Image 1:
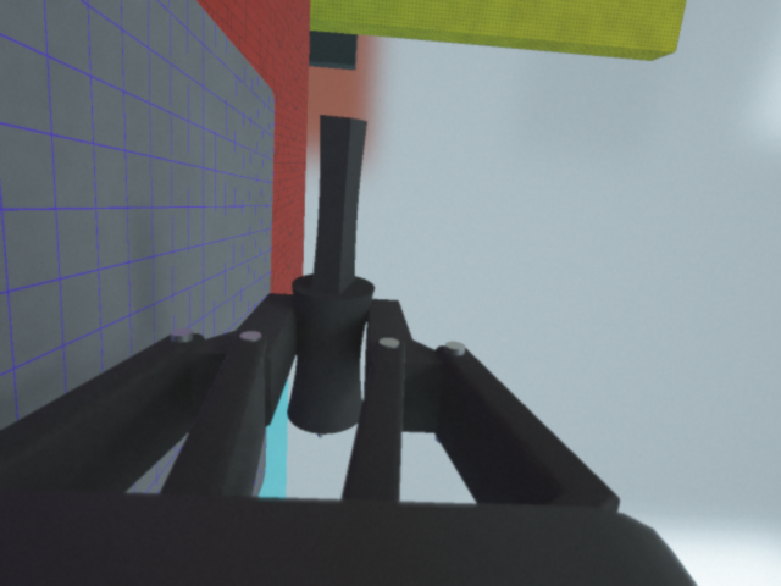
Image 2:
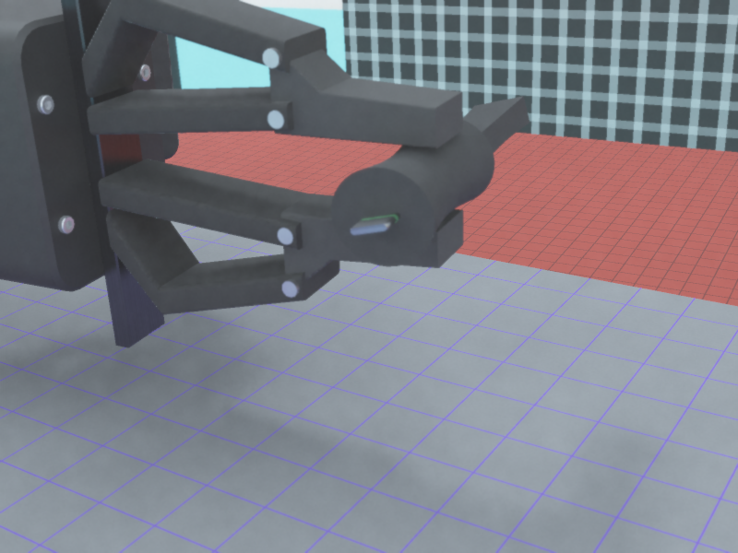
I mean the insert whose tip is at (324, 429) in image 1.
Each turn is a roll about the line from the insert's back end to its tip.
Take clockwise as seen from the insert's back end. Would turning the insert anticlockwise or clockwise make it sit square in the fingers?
Anticlockwise
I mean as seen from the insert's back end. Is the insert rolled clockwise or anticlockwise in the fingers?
Clockwise
